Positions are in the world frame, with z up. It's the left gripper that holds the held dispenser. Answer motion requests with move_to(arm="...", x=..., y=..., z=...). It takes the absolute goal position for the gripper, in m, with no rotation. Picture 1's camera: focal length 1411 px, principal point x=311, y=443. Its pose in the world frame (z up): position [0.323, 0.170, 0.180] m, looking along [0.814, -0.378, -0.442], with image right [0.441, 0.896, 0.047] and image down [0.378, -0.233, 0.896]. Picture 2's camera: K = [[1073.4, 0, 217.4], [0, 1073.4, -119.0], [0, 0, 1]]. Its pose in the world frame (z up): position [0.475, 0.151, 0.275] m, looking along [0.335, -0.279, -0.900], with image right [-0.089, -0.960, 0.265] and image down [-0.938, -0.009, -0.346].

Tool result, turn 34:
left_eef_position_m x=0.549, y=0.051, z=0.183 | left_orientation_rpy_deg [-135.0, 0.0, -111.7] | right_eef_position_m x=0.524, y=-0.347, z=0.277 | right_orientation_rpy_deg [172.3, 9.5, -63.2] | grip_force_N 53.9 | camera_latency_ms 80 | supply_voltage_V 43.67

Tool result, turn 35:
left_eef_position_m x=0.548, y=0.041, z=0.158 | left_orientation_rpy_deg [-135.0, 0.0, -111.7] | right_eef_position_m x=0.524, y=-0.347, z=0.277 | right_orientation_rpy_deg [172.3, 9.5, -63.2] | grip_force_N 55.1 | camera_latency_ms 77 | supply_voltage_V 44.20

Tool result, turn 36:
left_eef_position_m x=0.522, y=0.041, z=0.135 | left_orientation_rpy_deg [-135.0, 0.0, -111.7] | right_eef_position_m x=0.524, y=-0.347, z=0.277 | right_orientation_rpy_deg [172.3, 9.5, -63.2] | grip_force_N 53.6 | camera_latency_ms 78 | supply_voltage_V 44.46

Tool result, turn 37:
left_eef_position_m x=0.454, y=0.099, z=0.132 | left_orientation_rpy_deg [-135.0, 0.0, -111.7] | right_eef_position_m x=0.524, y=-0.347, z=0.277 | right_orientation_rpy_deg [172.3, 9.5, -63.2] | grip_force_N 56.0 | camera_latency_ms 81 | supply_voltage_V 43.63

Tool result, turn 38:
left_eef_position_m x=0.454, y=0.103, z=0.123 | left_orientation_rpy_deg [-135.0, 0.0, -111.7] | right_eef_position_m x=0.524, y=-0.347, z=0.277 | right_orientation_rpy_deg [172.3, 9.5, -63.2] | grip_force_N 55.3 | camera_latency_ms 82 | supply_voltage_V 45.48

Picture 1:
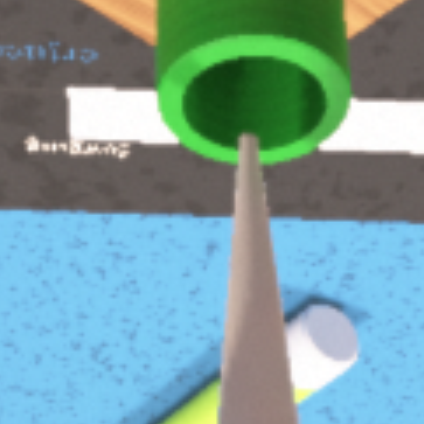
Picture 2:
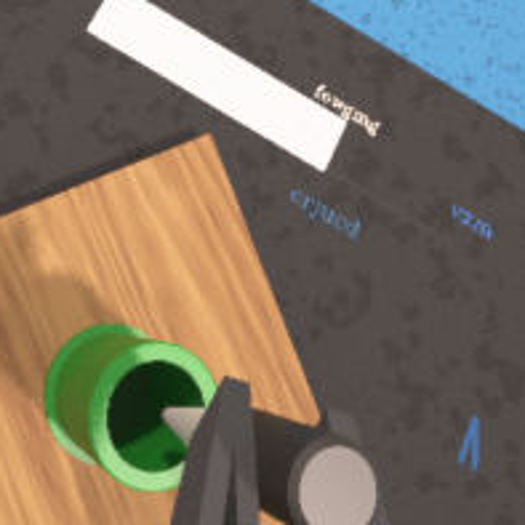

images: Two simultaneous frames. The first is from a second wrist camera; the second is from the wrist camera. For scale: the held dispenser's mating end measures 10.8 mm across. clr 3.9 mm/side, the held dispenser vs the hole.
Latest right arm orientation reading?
[172.3, 9.5, -63.2]

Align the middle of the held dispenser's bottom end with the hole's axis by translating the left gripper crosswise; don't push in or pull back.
move_to(arm="left", x=0.454, y=0.104, z=0.123)

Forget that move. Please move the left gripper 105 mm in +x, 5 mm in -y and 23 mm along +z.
move_to(arm="left", x=0.559, y=0.098, z=0.146)
